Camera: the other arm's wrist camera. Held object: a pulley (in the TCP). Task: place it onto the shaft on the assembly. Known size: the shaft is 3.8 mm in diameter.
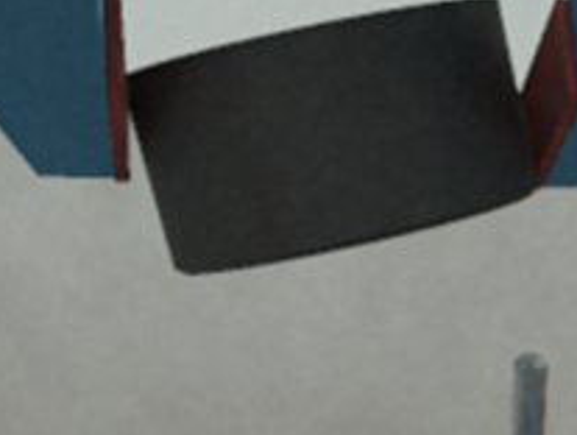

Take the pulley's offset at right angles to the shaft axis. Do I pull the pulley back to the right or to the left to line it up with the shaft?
right
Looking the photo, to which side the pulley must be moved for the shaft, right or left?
Right
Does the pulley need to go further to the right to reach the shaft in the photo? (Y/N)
Y
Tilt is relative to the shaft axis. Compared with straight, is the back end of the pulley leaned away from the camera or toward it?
Away from the camera
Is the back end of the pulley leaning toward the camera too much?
No
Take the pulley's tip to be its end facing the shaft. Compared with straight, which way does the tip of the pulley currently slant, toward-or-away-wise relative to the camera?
Toward the camera
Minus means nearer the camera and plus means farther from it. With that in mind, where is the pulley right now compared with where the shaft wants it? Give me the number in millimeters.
+20 mm
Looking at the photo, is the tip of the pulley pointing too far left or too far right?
It's pointing too far right.
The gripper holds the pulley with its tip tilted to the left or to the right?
The tip is tilted to the right.
